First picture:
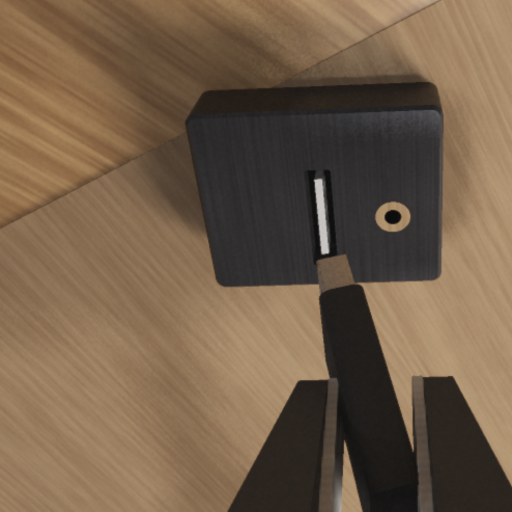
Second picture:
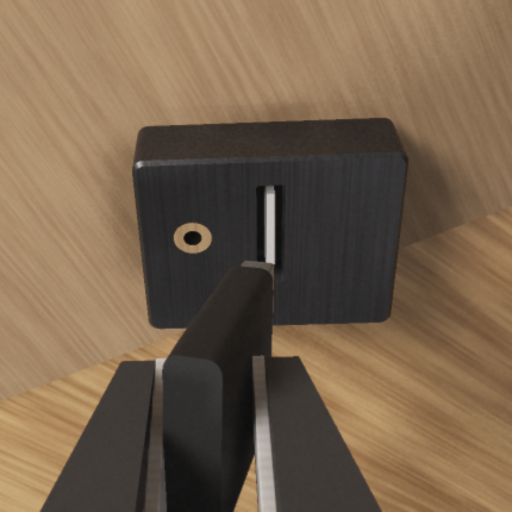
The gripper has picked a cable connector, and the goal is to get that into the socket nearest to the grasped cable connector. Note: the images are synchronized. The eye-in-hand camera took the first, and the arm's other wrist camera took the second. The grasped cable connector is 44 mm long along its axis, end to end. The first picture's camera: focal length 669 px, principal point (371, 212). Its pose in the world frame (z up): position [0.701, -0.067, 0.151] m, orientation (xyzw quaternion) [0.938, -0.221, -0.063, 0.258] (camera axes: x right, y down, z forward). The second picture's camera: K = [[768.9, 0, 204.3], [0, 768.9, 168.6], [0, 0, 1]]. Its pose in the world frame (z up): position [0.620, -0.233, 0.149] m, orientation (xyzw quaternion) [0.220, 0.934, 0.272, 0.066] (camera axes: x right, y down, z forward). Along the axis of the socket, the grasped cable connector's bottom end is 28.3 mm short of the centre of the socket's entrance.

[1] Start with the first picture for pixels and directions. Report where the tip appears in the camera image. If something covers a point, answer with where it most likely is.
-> (333, 293)
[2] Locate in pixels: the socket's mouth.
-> (321, 219)
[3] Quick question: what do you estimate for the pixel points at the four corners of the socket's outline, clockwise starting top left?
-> (303, 170), (330, 169), (338, 264), (313, 265)
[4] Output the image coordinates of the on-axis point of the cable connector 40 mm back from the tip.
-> (388, 493)
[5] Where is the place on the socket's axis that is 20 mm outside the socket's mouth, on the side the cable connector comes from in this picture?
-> (315, 268)
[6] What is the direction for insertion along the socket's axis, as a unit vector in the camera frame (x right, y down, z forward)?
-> [0.00, -0.51, 0.86]
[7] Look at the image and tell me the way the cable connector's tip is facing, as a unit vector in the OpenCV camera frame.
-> [-0.26, -0.75, 0.61]
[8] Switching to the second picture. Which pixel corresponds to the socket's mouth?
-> (270, 235)
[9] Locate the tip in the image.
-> (257, 327)
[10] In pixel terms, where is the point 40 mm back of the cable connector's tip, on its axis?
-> (198, 443)
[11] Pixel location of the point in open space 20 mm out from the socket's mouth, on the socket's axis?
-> (277, 298)
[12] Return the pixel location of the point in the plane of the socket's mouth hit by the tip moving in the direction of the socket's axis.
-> (250, 234)
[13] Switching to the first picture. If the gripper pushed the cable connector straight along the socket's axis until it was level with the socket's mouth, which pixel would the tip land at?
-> (340, 220)
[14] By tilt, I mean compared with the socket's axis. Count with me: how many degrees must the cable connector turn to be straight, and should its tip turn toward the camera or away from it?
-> 18 degrees, away from the camera.
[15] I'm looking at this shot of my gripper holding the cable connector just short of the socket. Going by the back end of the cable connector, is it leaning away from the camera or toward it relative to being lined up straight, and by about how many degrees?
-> Away from the camera, 18°
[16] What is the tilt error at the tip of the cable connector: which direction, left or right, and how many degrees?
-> Left, 18°
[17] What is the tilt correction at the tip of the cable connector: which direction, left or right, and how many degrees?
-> Right, 18°
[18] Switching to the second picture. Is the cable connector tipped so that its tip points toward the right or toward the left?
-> Its tip points toward the right.
